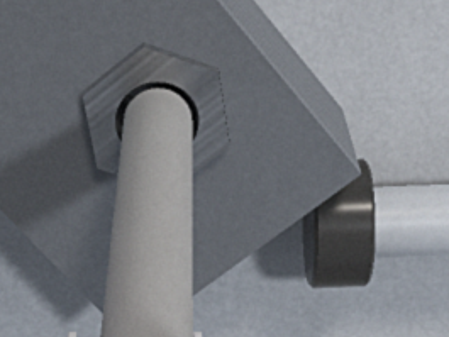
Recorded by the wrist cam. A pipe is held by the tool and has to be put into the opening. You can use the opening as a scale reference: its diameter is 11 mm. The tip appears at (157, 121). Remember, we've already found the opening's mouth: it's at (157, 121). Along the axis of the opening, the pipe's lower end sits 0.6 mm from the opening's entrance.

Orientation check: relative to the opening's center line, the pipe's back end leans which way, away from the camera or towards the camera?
towards
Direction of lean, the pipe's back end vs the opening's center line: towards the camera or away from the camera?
towards
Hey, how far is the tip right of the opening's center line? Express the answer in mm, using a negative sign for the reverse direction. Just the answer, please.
0.1
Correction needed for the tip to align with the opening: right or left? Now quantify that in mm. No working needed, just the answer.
0.1 mm left
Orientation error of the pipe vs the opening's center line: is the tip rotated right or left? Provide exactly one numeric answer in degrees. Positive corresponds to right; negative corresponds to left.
2.0
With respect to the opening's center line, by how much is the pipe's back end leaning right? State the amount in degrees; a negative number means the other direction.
-2.0
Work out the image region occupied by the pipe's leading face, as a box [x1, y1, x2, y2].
[124, 88, 191, 154]
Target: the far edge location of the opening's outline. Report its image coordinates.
(159, 160)
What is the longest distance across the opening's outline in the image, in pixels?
84
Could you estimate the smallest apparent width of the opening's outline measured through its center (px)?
78
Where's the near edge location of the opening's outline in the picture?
(154, 81)
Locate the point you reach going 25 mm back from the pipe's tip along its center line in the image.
(154, 190)
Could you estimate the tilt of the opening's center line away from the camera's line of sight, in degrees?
23.5
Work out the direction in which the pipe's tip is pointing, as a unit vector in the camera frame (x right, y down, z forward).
[0.04, -0.50, 0.87]
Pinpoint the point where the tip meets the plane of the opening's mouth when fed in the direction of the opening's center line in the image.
(157, 119)
